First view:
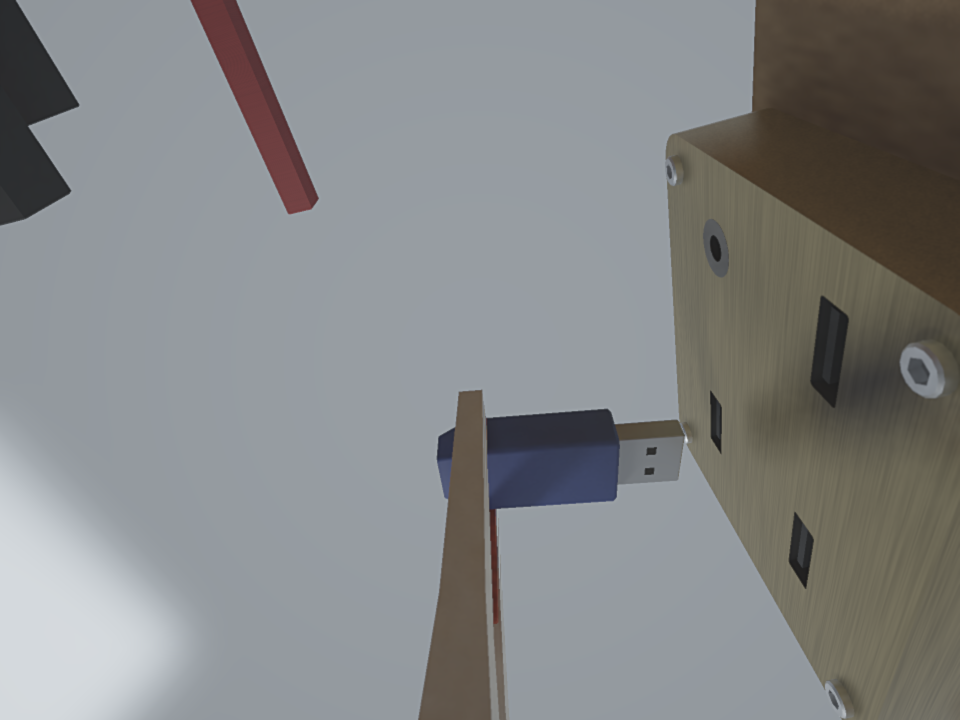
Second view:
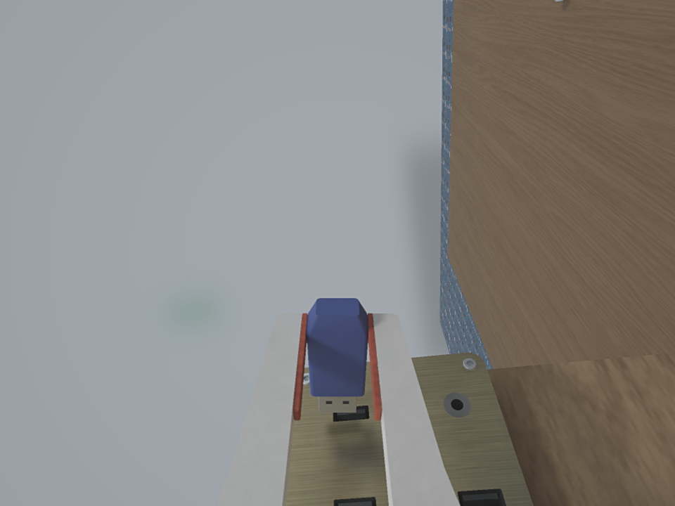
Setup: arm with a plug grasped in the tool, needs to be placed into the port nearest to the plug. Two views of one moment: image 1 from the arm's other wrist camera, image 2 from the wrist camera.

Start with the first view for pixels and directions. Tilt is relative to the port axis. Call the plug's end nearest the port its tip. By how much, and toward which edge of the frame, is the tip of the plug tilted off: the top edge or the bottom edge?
9.2° toward the bottom edge
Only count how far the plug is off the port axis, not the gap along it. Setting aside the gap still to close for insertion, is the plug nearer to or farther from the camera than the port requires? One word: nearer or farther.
farther
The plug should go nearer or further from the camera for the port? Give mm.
Nearer, 1.8 mm.
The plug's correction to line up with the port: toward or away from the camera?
Toward
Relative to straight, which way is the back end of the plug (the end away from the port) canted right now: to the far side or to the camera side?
Camera side
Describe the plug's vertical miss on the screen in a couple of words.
Too far down
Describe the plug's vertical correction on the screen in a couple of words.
Move it up
